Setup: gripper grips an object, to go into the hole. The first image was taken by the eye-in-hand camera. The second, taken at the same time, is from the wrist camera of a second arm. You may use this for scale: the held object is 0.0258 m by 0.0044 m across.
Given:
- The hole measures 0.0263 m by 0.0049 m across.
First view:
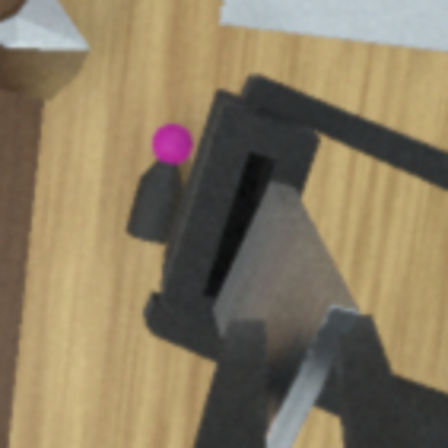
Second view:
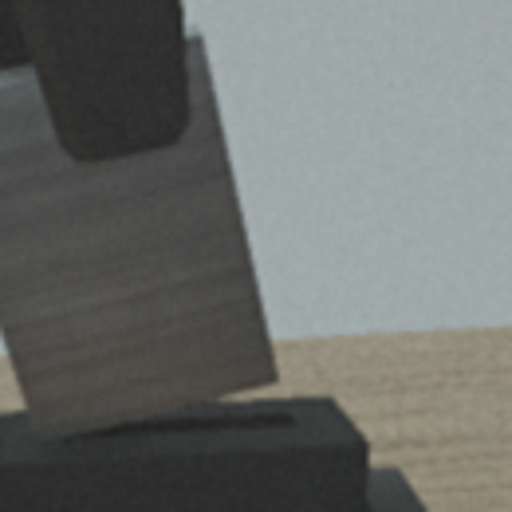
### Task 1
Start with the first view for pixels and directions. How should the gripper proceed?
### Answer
Swing the object's tail end 8° left and 17° up in the image, pivoting on its leading end. Roll it 3° counterclockwise, as seen from its tail end. Shift the object 2.1 mm left and 3.0 mm up in the image. Then guide it straight in.
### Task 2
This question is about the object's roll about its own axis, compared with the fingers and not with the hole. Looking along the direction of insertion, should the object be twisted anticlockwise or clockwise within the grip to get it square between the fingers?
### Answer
anticlockwise
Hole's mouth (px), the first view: [239, 228]
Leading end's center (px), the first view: [252, 249]
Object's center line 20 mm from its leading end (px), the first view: [279, 315]
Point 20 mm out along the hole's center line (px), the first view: [246, 255]
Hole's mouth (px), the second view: [175, 425]
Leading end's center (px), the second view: [158, 404]
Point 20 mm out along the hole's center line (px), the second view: [172, 242]
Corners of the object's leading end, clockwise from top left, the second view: [38, 423], [274, 363], [281, 384], [38, 445]
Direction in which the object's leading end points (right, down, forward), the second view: [0.22, 0.86, 0.45]
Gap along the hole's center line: 3.4 mm
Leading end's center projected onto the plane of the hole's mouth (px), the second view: [158, 435]
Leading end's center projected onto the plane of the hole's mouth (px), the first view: [251, 244]
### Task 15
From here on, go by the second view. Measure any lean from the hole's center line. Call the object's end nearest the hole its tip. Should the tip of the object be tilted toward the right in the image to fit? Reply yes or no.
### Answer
no
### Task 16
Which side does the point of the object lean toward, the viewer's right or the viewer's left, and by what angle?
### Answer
The viewer's right, 12°
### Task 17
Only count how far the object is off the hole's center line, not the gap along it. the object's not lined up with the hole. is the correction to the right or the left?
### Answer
to the right
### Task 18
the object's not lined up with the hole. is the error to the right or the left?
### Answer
to the left
